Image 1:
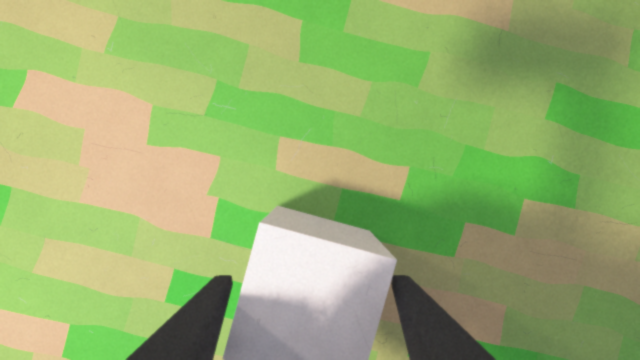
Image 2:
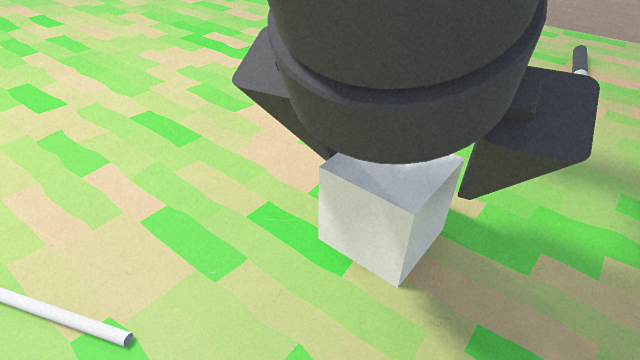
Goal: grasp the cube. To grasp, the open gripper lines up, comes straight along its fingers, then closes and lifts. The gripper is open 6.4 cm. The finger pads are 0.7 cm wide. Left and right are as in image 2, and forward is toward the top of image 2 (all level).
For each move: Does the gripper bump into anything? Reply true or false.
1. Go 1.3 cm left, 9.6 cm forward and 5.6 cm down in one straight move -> true
